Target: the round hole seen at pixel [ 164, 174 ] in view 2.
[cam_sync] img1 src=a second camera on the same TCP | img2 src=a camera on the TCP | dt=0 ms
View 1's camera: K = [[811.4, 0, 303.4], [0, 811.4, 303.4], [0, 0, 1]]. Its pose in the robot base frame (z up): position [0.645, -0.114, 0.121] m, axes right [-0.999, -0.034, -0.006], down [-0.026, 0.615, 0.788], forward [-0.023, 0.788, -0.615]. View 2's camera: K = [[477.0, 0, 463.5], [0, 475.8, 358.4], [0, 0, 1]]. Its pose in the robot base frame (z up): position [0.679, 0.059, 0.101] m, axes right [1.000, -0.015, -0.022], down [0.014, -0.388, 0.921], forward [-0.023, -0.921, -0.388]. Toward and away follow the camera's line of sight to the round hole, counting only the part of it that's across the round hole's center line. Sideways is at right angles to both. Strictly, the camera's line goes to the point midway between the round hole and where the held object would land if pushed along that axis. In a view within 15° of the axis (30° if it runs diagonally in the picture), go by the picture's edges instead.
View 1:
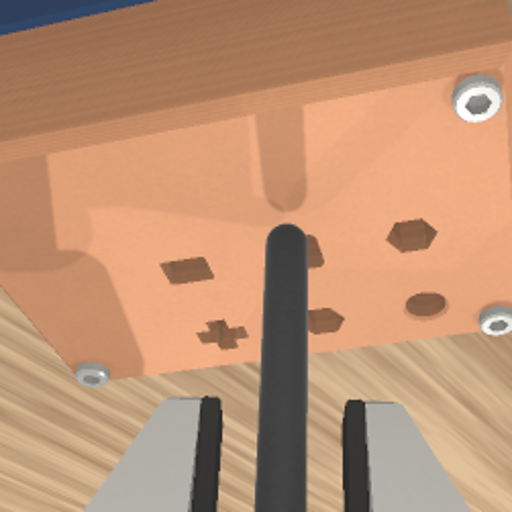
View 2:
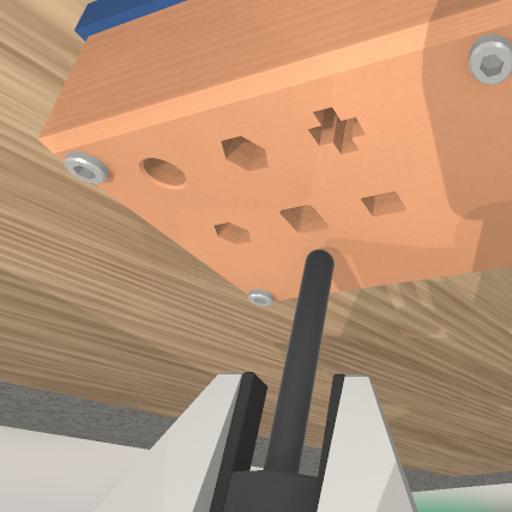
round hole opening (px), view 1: (426, 306)
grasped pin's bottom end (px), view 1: (287, 228)
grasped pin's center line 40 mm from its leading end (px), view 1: (281, 489)
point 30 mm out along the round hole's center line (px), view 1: (443, 471)
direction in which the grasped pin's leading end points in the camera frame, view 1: [0.01, -0.81, 0.58]
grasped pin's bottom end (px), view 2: (322, 252)
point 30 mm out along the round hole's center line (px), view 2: (113, 319)
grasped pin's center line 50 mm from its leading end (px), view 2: (279, 482)
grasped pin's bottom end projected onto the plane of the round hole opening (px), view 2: (323, 243)
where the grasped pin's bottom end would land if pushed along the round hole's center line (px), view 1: (287, 217)

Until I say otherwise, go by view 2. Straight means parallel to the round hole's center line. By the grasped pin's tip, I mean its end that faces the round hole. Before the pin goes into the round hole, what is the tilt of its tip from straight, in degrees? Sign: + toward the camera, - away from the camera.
-2°

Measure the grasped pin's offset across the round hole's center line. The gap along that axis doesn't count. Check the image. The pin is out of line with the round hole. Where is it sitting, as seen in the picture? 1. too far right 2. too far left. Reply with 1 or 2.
1

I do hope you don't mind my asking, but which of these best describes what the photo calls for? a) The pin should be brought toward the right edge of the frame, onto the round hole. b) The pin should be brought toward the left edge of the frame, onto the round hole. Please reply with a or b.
b

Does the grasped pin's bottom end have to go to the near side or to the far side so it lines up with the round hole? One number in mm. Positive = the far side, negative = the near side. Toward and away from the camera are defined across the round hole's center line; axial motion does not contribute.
-5.6

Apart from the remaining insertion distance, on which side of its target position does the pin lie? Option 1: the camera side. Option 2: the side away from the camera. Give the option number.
2

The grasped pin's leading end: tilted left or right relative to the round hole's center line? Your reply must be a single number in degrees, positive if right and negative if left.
1

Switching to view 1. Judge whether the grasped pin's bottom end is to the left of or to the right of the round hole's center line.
left

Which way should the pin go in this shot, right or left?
It should go right.

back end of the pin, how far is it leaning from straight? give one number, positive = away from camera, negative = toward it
+2°

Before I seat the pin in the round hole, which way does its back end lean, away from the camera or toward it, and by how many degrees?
Away from the camera, by 2 degrees.

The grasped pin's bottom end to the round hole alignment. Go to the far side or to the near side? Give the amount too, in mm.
far side, 23.2 mm
